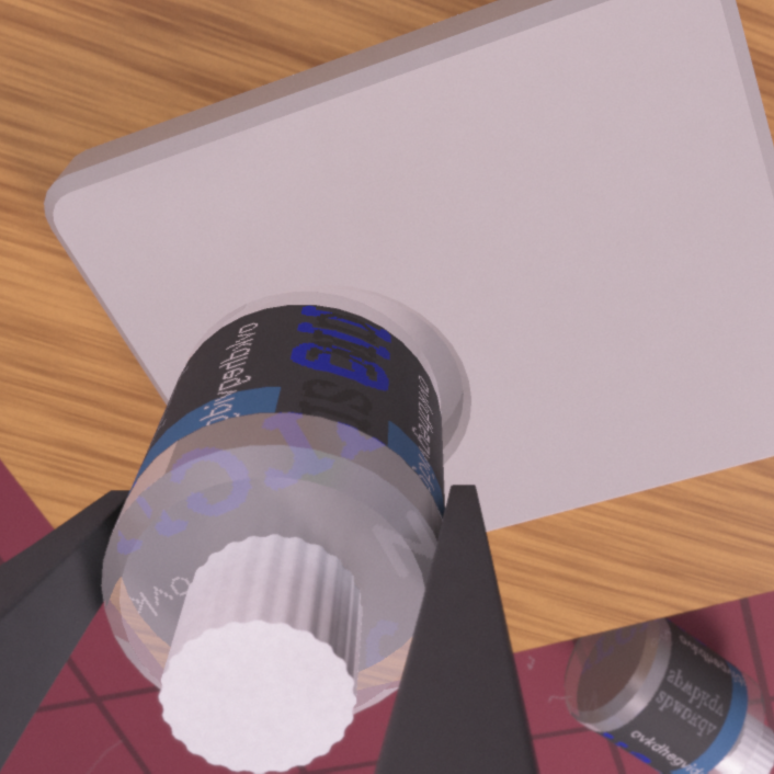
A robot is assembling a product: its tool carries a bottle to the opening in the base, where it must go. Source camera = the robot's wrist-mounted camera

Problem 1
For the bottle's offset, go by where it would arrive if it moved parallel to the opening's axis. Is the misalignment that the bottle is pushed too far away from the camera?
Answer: No

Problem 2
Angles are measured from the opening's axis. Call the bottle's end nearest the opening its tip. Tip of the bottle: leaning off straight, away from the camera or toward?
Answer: Away

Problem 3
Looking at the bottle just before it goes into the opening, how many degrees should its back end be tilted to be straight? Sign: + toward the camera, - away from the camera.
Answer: -10°

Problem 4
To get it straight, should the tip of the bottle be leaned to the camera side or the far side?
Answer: Lean it 10° to the camera side.

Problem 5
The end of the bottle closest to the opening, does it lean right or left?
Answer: It leans left.
